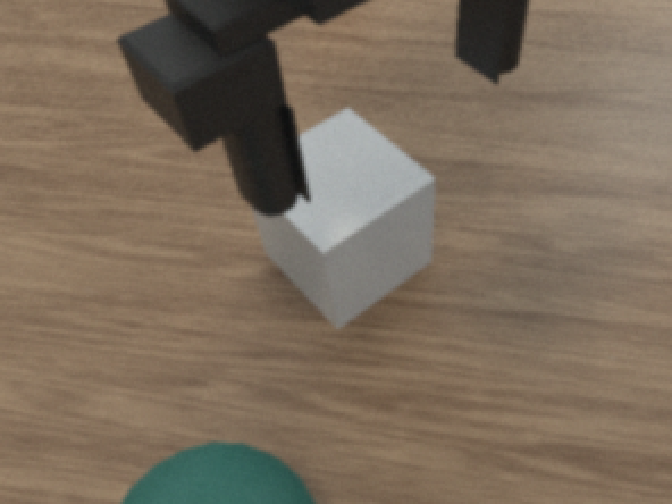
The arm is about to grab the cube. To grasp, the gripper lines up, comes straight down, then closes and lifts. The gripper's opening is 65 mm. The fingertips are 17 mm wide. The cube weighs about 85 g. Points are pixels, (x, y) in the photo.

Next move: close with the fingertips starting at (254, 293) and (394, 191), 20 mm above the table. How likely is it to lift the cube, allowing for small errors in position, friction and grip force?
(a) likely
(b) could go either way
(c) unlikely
b
